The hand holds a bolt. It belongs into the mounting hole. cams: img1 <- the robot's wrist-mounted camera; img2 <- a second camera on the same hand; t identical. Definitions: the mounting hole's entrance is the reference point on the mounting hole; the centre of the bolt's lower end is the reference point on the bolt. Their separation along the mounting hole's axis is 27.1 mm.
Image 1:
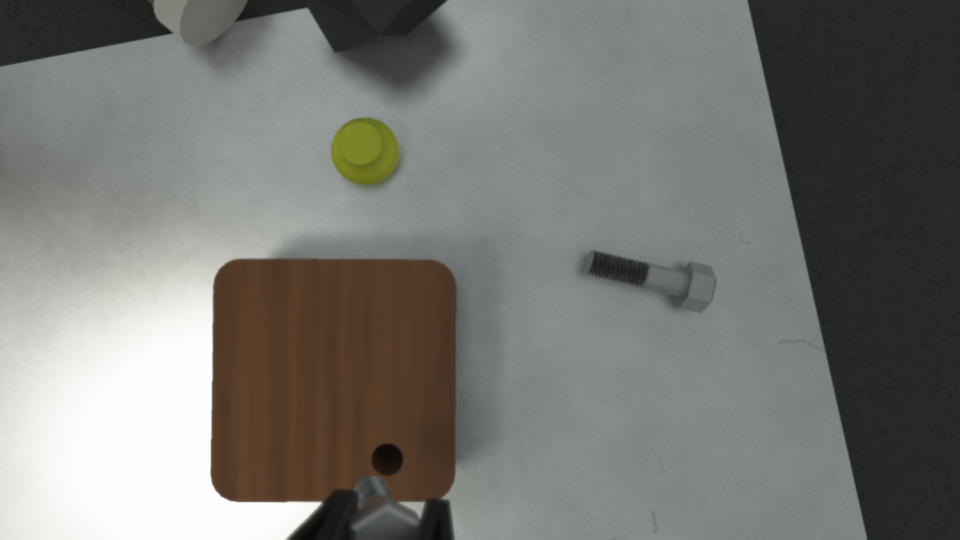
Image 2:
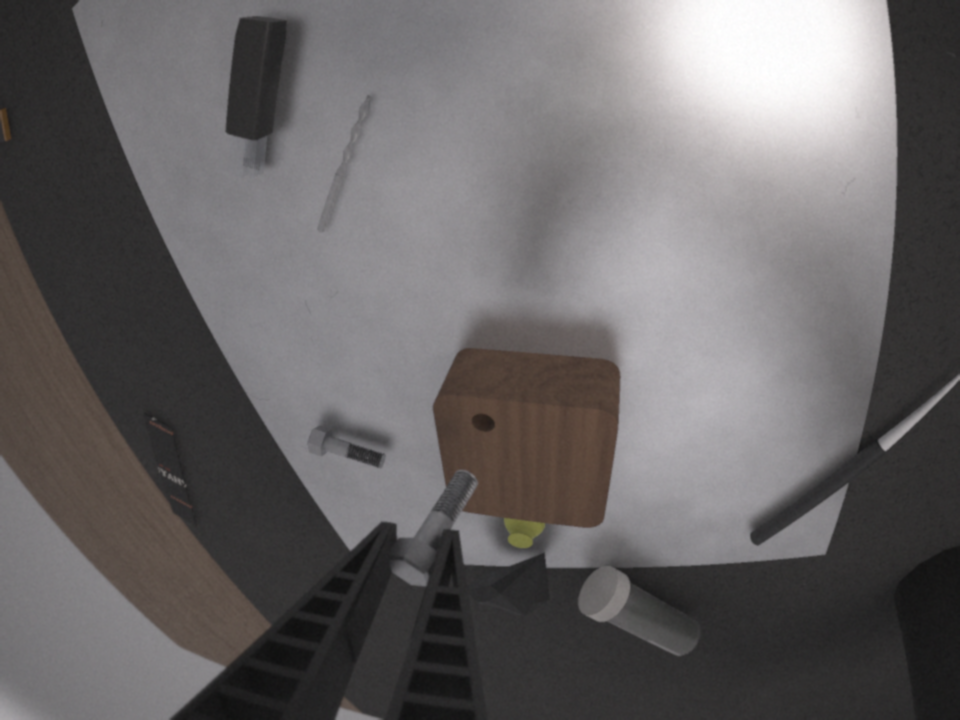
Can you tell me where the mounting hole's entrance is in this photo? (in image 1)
(387, 459)
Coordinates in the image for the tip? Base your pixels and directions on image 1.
(370, 492)
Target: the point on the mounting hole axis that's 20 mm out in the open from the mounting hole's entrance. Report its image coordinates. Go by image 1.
(379, 478)
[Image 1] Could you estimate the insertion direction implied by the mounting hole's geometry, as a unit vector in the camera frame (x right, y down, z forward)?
[-0.03, 0.04, 1.00]
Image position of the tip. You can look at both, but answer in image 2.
(466, 478)
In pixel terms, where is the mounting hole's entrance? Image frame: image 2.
(483, 422)
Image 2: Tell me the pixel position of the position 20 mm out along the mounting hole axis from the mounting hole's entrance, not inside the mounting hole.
(468, 464)
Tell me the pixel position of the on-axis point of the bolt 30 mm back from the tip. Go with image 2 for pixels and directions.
(419, 553)
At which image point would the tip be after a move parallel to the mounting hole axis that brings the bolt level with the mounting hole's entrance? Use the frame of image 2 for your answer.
(486, 420)
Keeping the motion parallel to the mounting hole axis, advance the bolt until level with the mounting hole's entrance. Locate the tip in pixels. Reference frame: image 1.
(382, 465)
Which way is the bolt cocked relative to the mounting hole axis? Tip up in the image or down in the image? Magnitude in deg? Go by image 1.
0°
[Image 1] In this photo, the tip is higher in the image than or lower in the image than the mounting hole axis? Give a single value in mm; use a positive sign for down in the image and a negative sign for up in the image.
1
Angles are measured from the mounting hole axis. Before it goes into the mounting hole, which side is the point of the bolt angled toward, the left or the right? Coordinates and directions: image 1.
It's angled toward the left.
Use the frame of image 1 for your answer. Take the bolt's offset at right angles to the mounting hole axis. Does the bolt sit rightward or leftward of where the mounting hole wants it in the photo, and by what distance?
Leftward, 1 mm
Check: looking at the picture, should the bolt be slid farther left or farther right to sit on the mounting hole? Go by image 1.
Farther right
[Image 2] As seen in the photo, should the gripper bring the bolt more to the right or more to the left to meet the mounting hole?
It should bring it more to the left.
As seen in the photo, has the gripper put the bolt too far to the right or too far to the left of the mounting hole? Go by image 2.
It has put it too far to the right.
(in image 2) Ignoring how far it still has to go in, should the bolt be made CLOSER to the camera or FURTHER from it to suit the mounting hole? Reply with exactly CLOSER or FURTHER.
FURTHER
